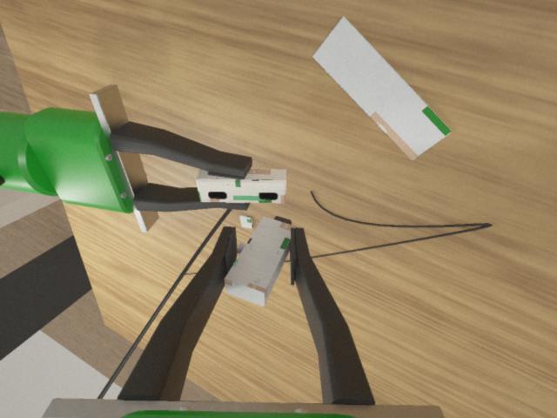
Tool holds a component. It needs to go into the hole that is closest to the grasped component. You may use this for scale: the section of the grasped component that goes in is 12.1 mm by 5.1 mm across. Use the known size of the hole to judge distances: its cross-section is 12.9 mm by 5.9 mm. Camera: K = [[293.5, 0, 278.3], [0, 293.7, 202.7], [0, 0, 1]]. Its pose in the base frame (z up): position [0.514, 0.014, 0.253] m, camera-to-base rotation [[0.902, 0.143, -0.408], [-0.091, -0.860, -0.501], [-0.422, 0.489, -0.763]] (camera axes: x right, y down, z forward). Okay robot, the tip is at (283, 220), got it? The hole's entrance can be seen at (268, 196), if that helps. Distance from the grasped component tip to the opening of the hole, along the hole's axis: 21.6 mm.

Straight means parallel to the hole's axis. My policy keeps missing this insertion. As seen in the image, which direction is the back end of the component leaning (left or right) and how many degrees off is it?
Left, 20 degrees
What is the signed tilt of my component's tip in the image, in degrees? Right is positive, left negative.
20°
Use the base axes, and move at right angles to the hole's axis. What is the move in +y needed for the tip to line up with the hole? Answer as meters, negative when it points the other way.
+0.0046
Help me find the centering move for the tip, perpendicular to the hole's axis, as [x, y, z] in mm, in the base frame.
[-9.2, 4.6, 4.7]
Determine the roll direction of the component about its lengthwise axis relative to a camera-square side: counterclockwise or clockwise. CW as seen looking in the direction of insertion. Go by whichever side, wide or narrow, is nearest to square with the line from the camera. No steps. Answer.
counterclockwise
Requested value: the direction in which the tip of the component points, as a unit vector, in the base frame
[-0.06, 0.11, -0.99]
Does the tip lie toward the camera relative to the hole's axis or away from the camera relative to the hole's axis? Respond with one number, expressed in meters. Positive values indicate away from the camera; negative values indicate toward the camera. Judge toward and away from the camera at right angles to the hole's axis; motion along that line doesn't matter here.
+0.0033
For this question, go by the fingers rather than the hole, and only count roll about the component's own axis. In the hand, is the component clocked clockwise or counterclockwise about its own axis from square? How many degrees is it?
clockwise, 3 degrees
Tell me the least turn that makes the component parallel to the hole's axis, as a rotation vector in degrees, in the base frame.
[2, 20, 2]
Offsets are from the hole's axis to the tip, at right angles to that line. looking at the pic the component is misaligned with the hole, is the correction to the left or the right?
to the left
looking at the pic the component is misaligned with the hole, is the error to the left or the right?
to the right
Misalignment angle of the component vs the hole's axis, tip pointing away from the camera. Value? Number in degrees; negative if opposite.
-2
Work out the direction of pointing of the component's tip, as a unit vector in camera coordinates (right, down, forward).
[0.35, -0.59, 0.72]
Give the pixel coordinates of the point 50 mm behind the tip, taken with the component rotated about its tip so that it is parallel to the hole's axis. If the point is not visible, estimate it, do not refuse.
(283, 282)
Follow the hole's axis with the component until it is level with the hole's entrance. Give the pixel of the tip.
(283, 200)
